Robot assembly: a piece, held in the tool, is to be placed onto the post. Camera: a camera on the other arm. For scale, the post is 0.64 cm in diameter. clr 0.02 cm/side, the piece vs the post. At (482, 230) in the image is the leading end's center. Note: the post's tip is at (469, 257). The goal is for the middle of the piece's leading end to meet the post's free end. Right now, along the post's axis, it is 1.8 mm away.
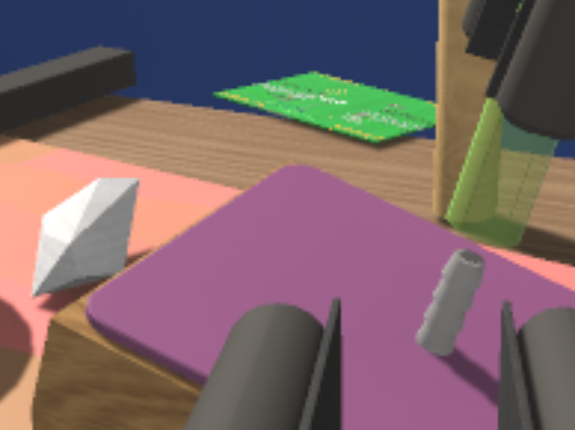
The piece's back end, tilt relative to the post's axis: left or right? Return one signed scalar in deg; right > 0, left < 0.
-2

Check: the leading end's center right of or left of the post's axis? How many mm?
0.2 mm right

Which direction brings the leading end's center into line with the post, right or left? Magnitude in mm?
0.2 mm left

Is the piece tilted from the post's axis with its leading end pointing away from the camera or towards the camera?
Towards

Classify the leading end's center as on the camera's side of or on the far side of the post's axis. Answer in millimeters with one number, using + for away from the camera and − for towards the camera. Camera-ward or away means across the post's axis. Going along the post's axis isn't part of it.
7.1
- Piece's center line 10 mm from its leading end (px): (503, 171)
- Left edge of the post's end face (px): (454, 251)
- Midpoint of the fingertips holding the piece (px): (517, 84)
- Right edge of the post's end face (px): (485, 263)
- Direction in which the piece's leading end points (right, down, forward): [-0.30, 0.85, 0.43]
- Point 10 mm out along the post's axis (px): (493, 200)
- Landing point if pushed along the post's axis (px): (478, 240)
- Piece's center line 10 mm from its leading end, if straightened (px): (505, 174)
